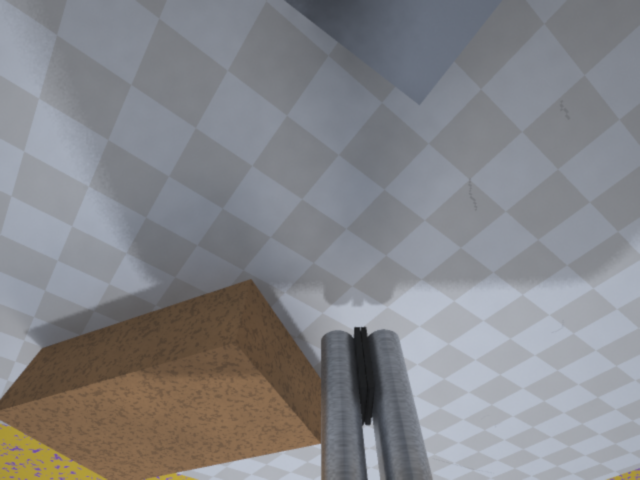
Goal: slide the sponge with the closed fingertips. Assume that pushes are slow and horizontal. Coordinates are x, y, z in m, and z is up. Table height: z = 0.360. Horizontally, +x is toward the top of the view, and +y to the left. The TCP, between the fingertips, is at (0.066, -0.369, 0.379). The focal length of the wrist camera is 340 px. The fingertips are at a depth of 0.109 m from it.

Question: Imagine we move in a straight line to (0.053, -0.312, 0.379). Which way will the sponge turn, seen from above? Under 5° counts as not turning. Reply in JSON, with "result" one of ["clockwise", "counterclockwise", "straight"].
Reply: {"result": "counterclockwise"}

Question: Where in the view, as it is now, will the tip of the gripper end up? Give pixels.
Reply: (191, 370)

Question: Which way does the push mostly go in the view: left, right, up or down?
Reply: left

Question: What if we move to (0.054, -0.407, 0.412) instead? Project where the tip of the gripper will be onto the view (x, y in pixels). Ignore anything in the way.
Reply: (512, 477)
